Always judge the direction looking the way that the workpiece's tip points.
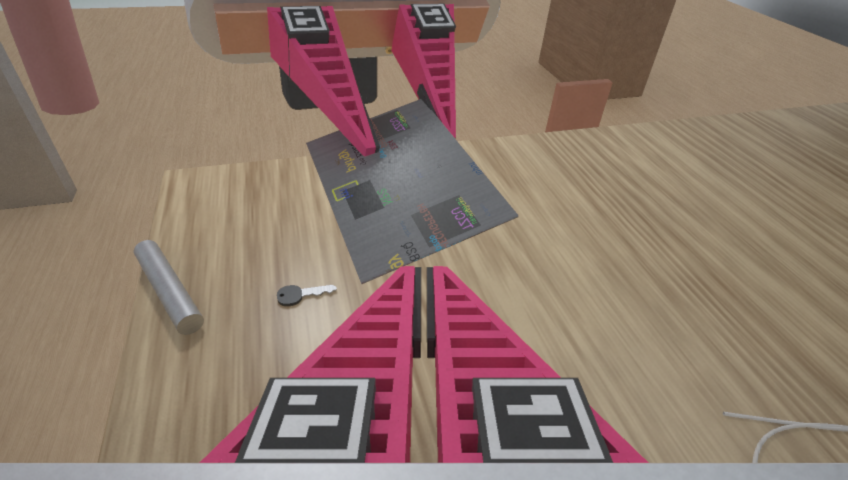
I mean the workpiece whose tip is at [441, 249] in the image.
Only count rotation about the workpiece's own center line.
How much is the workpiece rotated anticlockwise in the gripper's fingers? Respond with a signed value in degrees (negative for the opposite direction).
-17
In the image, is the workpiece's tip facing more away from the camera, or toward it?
Toward
